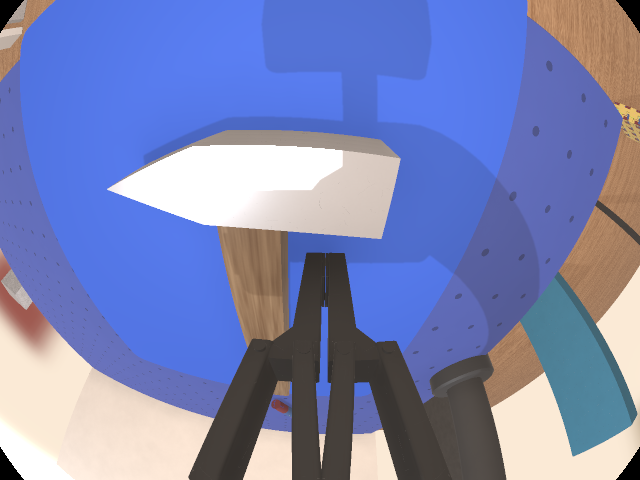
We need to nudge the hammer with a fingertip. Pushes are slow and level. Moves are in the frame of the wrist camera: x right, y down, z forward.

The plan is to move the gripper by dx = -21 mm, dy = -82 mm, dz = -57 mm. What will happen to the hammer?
It slides, and turns counterclockwise by about 45° (seen from above).

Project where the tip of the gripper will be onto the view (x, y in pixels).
[270, 58]

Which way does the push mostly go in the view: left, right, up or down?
up

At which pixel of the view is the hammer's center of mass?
[259, 203]

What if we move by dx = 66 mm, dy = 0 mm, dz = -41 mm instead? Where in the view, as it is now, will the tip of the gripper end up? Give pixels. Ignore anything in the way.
[482, 276]

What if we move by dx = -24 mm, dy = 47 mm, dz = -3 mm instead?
[282, 350]

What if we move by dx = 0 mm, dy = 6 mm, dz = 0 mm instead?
[325, 279]
